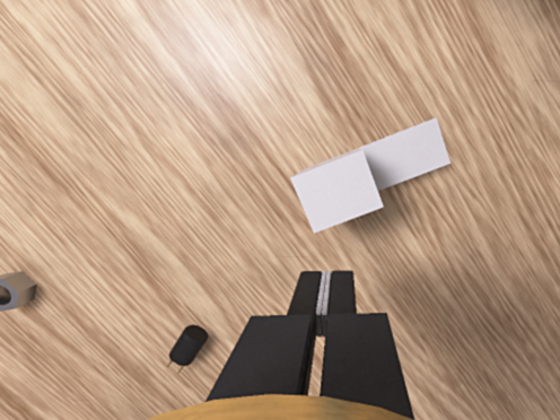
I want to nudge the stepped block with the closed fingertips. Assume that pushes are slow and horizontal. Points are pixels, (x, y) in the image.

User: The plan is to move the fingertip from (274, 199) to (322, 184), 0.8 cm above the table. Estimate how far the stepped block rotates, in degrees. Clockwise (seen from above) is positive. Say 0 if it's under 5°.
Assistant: 0
